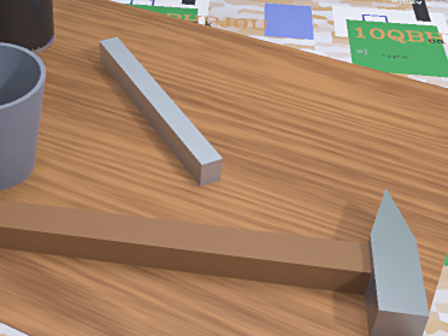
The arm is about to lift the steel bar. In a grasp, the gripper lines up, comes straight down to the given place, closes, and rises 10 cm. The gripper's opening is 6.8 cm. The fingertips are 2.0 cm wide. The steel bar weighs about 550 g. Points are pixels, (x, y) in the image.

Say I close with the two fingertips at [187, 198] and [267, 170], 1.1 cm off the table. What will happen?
The fingers miss it, and close on air.
